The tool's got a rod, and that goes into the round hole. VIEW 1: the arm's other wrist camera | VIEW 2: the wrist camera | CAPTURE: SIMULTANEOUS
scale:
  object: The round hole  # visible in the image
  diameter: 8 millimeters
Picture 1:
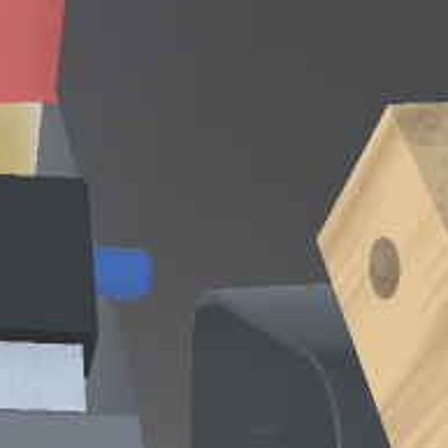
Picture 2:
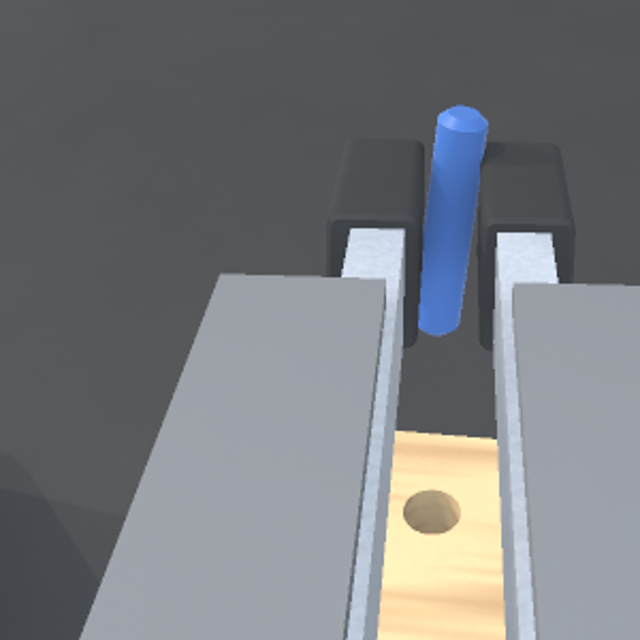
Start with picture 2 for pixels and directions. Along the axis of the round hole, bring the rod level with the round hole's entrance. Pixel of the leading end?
[432, 507]
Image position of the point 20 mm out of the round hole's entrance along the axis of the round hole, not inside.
[433, 395]
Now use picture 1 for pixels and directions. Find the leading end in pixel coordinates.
[148, 275]
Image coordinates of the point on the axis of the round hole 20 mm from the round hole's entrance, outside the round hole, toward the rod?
[231, 275]
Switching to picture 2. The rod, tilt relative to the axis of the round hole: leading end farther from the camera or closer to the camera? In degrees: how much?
closer, 3°
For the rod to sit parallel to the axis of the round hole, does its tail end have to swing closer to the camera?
yes
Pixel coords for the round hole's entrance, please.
[431, 511]
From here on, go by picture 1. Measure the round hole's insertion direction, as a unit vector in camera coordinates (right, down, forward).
[0.99, -0.05, 0.12]
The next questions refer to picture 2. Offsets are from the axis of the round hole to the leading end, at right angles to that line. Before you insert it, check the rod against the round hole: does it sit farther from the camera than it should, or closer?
Farther
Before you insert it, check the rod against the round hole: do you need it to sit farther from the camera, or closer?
Closer
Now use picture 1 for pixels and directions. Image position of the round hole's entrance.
[383, 268]
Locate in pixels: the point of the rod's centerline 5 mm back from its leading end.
[108, 272]
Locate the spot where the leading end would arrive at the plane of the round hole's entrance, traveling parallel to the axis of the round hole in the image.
[381, 263]
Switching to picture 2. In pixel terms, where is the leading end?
[434, 326]
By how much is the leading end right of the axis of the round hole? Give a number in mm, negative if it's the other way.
0
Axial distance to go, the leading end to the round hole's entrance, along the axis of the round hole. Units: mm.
30 mm
